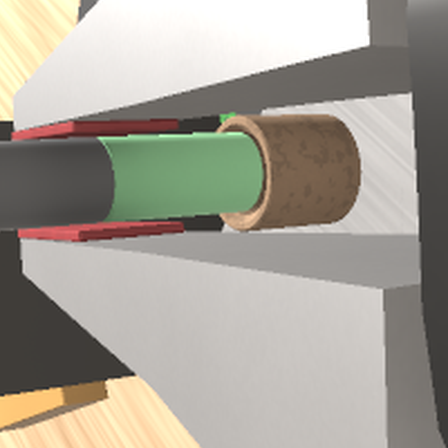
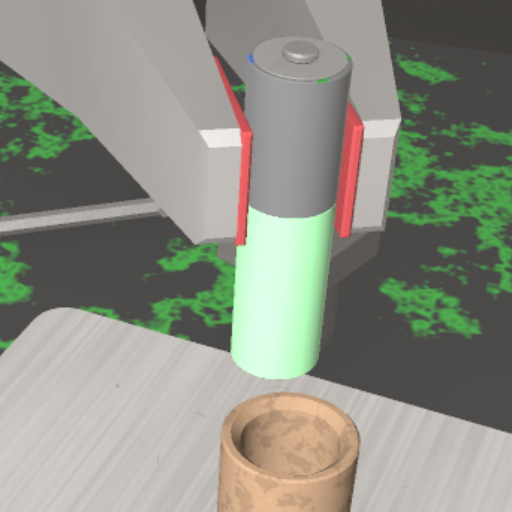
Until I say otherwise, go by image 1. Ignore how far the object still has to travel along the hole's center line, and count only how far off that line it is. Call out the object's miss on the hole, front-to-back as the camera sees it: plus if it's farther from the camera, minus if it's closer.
-11.8 mm
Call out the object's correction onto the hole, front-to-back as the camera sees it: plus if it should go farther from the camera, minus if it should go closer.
+11.8 mm
